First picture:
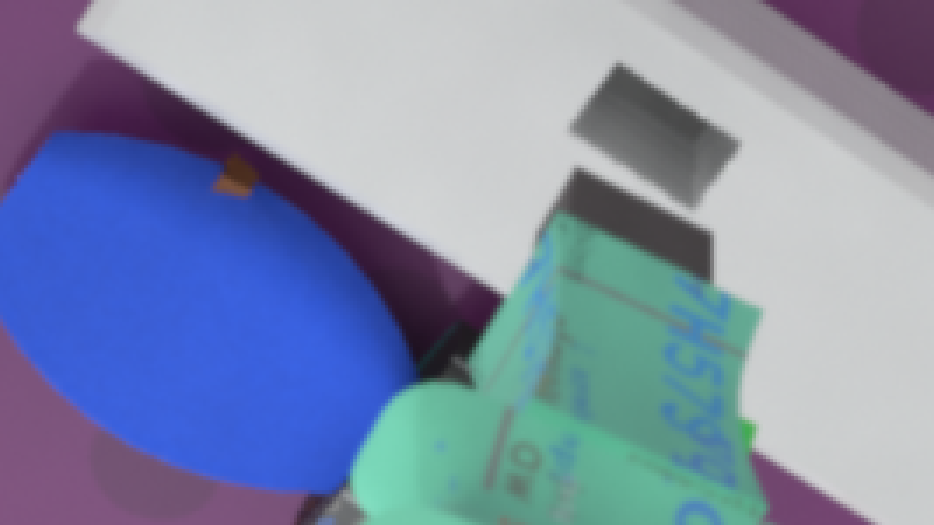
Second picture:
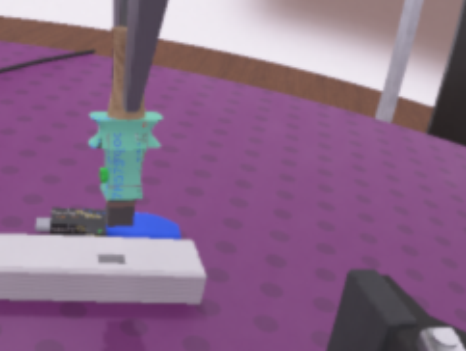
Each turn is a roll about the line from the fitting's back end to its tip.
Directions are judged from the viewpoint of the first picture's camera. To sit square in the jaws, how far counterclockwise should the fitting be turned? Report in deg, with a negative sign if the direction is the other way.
0
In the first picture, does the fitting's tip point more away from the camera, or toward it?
away
